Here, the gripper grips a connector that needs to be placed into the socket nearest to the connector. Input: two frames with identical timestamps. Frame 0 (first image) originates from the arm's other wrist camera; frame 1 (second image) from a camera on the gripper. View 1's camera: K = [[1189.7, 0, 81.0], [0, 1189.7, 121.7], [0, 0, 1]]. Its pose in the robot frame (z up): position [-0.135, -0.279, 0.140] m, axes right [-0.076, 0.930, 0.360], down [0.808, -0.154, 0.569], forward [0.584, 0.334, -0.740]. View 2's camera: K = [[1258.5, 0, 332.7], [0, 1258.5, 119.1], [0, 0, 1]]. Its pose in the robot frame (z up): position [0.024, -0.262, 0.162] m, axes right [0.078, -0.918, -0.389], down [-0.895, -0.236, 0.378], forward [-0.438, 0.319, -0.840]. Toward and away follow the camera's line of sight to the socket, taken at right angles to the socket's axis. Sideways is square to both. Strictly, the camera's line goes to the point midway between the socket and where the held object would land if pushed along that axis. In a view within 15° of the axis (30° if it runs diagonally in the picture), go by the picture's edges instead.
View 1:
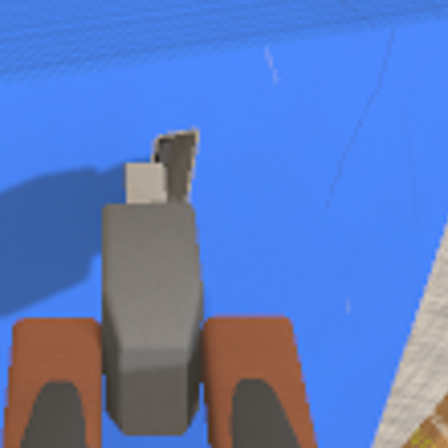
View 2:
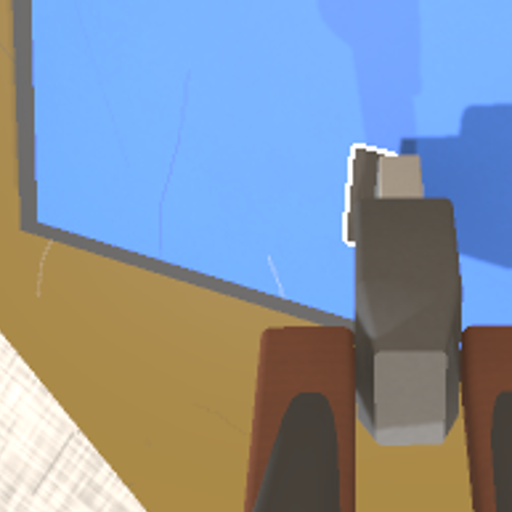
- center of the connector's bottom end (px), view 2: (399, 199)
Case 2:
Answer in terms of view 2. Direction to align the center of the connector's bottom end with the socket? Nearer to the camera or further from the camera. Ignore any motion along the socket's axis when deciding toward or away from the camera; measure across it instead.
further
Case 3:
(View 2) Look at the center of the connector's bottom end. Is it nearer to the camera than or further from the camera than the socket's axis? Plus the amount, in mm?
3.6 mm nearer
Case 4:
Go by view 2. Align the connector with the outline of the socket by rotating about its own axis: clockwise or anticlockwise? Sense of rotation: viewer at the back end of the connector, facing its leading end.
clockwise
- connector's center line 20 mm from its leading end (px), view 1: (149, 312)
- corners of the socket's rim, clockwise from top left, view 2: (354, 146), (396, 156), (385, 252), (345, 240)
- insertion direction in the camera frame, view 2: [0.39, -0.38, 0.84]
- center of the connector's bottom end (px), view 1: (144, 203)
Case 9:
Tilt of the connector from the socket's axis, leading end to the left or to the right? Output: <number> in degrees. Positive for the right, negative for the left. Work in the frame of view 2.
-22
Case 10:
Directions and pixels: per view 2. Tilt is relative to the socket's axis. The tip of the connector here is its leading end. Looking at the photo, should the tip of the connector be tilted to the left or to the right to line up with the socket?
To the right.
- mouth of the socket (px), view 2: (370, 199)
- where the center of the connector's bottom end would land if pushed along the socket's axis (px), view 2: (404, 193)
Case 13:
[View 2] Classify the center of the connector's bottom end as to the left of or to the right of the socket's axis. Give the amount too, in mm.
2.5 mm right
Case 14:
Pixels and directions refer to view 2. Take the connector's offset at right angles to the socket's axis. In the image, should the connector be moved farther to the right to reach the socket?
No
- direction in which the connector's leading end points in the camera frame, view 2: [0.02, -0.51, 0.86]
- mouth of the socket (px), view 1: (170, 176)
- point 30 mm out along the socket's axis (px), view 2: (255, 336)
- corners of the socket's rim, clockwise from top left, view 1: (157, 138), (196, 131), (183, 212), (146, 220)
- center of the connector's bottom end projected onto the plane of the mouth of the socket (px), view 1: (139, 195)
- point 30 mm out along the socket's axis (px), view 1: (293, 354)
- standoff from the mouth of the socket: 1.6 mm
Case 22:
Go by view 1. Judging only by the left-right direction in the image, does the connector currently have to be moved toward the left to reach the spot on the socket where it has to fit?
No
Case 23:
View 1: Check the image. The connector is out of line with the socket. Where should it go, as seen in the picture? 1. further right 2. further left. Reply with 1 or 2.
1
